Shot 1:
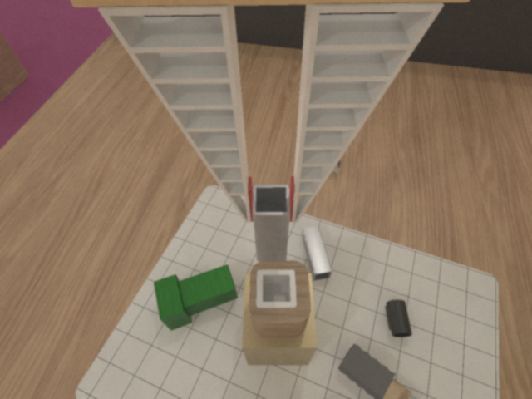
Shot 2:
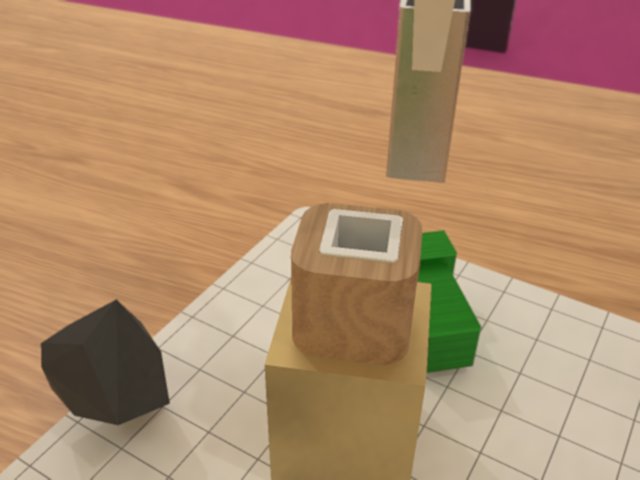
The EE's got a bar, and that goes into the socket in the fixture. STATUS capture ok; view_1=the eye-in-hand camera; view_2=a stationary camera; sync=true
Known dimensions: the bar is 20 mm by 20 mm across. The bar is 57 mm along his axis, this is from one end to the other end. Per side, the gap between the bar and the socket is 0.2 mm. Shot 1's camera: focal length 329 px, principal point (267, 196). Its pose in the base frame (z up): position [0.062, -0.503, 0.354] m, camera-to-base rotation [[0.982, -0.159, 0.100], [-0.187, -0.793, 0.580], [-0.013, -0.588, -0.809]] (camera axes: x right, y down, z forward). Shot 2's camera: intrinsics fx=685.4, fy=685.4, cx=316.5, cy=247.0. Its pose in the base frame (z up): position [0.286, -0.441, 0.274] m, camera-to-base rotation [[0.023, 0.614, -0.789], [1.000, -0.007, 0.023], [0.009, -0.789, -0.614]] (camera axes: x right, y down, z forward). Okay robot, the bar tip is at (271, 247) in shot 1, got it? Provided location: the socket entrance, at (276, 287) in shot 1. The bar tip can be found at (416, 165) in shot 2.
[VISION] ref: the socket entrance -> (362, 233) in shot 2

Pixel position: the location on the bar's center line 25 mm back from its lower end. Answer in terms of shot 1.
(271, 229)

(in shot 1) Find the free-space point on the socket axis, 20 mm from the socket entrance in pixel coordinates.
(276, 277)

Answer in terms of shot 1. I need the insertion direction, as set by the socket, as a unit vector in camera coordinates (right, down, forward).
[0.01, 0.59, 0.81]

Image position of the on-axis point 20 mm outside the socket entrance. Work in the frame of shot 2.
(364, 188)

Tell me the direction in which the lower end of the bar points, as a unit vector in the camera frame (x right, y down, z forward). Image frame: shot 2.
[-0.01, 0.79, 0.61]

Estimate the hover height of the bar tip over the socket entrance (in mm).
29.3 mm

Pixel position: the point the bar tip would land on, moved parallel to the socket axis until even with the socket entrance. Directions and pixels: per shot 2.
(409, 232)

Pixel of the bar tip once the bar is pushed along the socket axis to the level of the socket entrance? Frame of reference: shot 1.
(271, 265)

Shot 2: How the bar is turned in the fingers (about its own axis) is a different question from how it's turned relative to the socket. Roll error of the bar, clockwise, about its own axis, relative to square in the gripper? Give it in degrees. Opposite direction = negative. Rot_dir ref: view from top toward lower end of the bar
0.0

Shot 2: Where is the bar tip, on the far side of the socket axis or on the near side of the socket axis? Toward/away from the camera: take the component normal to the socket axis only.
Far side

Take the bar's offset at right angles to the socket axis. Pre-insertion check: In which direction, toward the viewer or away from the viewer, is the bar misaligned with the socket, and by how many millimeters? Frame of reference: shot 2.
Away from the viewer, 2.7 mm
